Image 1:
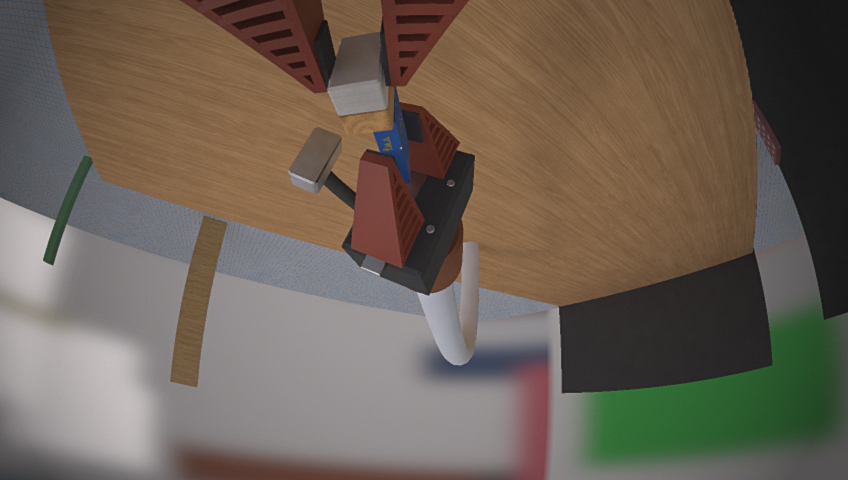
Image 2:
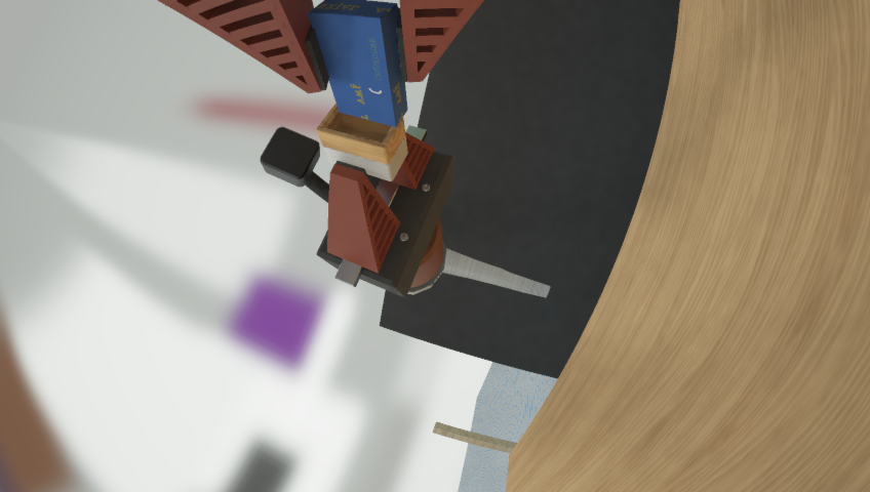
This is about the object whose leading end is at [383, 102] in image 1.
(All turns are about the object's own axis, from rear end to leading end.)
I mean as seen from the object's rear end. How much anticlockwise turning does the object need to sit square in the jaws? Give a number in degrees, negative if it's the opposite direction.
26
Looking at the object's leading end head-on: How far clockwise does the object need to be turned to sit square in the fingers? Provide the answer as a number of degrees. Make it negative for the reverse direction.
26
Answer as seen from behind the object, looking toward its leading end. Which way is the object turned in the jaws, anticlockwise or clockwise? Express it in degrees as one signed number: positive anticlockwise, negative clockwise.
-26
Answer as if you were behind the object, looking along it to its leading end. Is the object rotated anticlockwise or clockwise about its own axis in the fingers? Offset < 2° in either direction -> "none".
Clockwise
